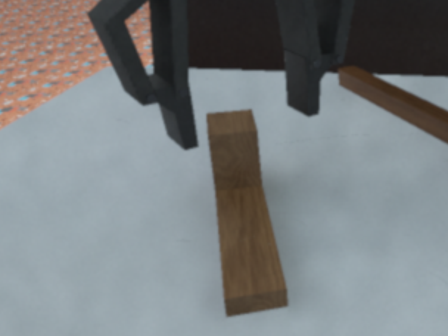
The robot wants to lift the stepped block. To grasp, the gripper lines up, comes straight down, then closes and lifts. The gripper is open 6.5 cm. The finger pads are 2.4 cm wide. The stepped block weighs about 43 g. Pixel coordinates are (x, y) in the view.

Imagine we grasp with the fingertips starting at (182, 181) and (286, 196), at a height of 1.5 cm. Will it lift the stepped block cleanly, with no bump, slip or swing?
No.
